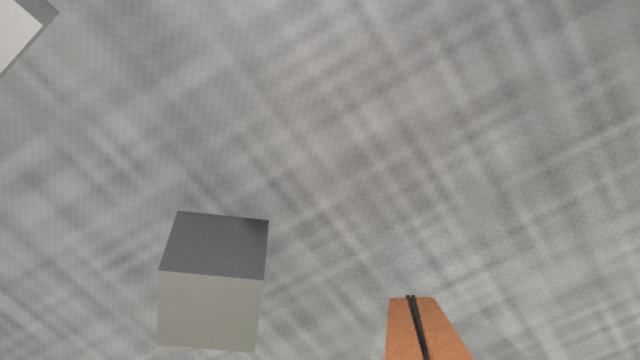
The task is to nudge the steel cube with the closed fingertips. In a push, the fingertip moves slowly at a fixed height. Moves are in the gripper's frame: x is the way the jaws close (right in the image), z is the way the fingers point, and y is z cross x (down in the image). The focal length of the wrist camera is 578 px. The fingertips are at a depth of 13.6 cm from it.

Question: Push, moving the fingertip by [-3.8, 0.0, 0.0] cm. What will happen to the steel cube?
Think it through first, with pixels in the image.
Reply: The push goes from [409, 308] to [245, 313].
In the image, it goes mostly left.
The center of mass is at [215, 280]. Projected to the push's height, it's at [213, 290].
The push's line passes below the center of mass.
Pushing left, below the center of mass, turns it clockwise.
Answer: It slides, and turns clockwise by about 10° (seen from above).
